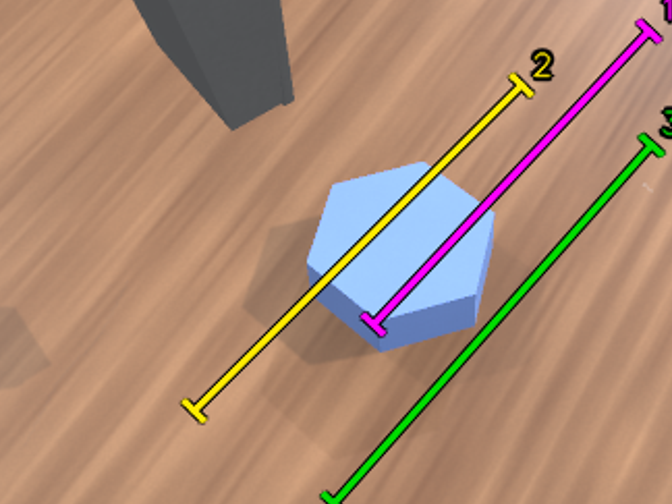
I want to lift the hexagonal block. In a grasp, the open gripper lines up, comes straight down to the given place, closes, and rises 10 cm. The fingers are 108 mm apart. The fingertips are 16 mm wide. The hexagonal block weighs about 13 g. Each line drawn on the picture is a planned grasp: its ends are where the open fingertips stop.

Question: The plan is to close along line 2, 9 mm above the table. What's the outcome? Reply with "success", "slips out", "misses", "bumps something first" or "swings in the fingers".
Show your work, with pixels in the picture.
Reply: Open fingertips: [194, 410] and [521, 85]
Way in: clear.
The fingers overlap it by 4 mm from their tips.
Width at the pads: 36 mm
Once gripped, the pads press on it head-on.
Weight: about 13 g
Center of mass: [402, 254], 7 mm horizontally from the middle of where it's gripped
The pads can hold that.
Answer: success
